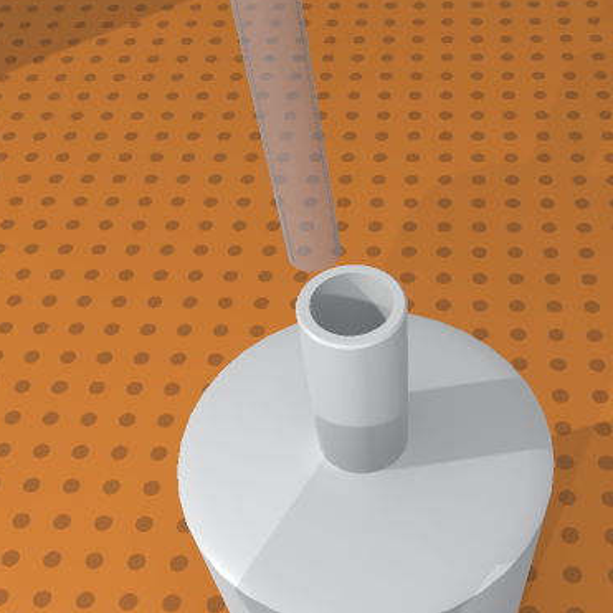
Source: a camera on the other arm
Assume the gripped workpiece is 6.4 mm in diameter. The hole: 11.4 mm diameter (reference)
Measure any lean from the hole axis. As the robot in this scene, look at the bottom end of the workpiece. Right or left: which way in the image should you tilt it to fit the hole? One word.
left
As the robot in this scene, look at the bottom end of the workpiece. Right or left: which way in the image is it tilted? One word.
right
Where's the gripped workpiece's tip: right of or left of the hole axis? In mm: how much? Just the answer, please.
Left, 3.9 mm
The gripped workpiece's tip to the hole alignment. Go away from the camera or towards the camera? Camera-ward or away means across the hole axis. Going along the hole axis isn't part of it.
Away
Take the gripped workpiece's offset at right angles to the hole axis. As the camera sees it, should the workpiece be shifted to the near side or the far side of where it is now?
the far side
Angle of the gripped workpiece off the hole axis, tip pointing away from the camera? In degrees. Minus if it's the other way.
-4
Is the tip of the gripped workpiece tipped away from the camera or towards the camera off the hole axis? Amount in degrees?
Towards, 4 degrees
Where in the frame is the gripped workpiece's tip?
[314, 253]
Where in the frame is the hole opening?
[351, 303]
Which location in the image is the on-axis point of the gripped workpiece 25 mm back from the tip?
[274, 45]
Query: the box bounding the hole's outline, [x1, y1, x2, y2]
[309, 272, 393, 336]
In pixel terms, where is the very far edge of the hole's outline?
[347, 273]
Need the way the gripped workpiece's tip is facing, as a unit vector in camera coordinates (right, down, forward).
[0.10, 0.54, 0.84]
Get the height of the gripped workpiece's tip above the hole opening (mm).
11.7 mm
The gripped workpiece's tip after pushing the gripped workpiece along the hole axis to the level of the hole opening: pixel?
[323, 319]
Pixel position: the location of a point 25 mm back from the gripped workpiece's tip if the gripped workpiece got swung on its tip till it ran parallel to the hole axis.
[288, 55]
